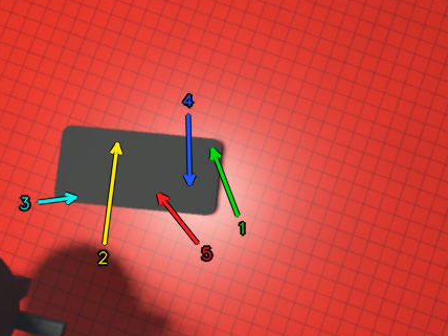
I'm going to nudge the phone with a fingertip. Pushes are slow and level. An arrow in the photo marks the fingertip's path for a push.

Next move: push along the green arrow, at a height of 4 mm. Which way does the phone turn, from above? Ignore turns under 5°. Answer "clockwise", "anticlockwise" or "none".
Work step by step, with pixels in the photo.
The push goes from (237, 214) to (212, 149).
In the photo, it goes mostly up.
The center of mass is at (139, 170).
The push's line passes right of the center of mass.
Pushing up, right of the center of mass, turns it counterclockwise.
Answer: anticlockwise
